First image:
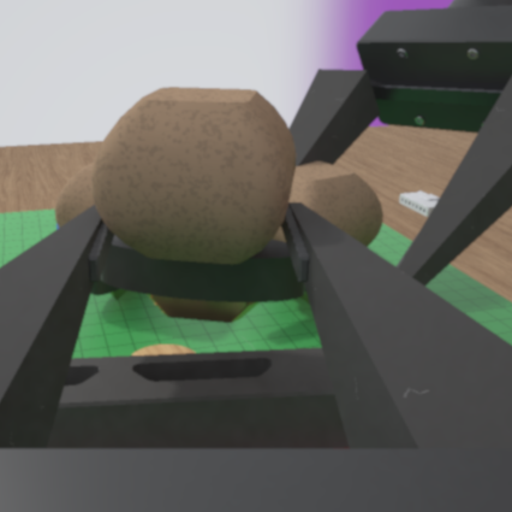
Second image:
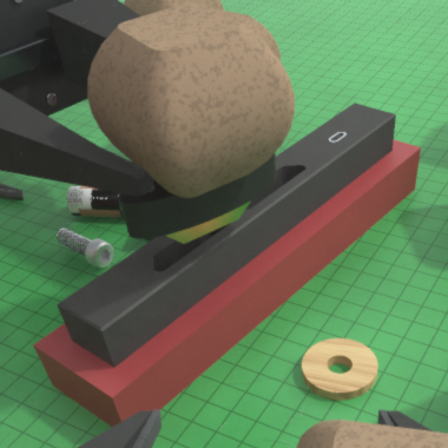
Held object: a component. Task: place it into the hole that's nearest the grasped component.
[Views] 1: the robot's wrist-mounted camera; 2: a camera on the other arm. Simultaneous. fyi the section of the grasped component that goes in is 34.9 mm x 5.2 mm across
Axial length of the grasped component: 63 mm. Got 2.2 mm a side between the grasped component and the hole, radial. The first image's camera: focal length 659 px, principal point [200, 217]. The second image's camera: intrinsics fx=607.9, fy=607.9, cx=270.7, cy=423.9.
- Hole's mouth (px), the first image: [203, 369]
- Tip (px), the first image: [200, 317]
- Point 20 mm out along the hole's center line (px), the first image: [204, 303]
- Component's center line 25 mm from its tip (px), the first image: [200, 234]
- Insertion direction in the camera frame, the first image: [0.00, 0.95, 0.32]
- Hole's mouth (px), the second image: [189, 241]
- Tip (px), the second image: [209, 229]
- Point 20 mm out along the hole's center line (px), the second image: [180, 192]
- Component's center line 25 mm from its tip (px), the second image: [199, 160]
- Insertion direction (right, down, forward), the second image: [0.05, 0.63, 0.78]
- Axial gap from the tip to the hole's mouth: 9.8 mm
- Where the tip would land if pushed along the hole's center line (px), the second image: [212, 252]
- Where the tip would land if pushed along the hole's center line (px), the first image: [200, 347]
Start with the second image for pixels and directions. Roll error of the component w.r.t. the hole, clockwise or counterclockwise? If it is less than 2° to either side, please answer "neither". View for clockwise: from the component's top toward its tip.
Clockwise
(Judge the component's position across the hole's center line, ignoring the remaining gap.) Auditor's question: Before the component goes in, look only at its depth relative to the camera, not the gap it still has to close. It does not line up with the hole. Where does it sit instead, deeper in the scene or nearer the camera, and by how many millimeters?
Nearer the camera, 8.8 mm
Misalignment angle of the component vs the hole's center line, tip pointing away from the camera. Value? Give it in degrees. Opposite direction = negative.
1
